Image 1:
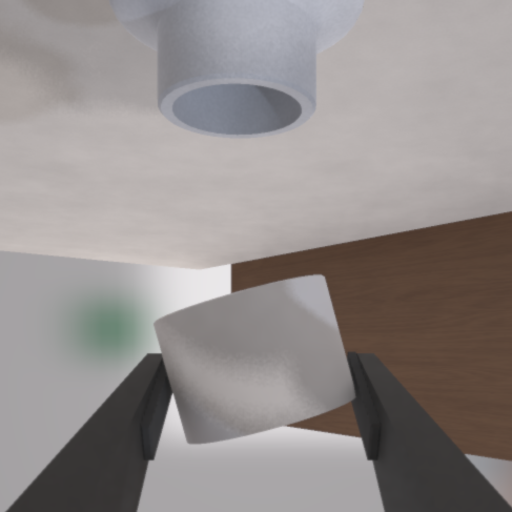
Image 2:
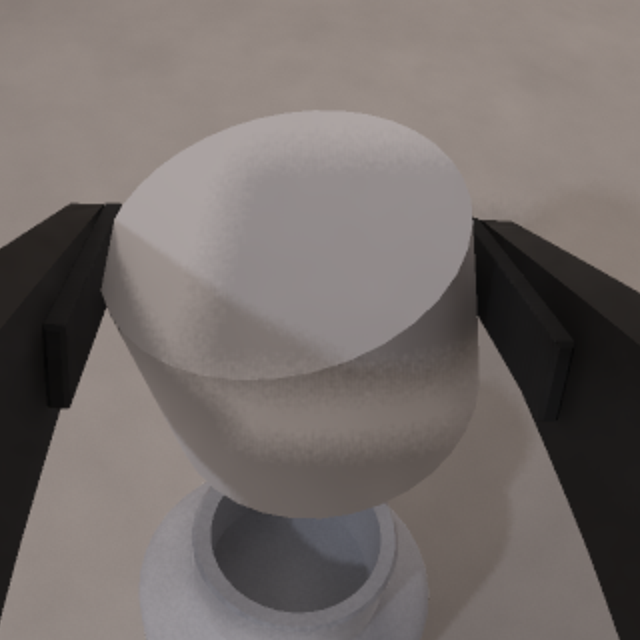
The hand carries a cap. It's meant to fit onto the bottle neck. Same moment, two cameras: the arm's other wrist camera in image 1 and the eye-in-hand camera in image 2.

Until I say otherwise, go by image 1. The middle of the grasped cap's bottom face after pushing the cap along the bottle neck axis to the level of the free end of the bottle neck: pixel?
(238, 114)
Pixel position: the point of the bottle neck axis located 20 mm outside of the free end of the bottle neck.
(237, 193)
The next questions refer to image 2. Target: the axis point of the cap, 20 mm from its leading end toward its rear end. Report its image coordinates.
(298, 287)
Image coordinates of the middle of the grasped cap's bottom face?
(323, 380)
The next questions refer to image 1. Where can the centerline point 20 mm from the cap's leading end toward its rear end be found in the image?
(259, 375)
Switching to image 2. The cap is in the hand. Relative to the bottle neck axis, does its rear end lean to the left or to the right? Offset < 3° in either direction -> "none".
Left
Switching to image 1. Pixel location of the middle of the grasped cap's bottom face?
(238, 300)
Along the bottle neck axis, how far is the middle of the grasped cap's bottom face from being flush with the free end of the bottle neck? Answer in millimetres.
46.6 mm
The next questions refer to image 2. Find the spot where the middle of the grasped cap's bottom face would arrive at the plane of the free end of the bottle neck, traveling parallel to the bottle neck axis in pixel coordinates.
(295, 526)
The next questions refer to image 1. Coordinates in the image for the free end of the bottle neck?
(237, 111)
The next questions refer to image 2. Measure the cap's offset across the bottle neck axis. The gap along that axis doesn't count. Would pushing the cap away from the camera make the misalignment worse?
Yes
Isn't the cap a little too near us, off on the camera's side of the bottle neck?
No
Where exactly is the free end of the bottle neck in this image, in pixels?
(296, 534)
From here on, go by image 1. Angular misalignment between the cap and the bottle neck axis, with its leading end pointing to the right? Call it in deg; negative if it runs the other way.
-15
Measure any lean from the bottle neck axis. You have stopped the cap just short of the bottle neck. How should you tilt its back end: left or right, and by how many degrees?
Left, 15°
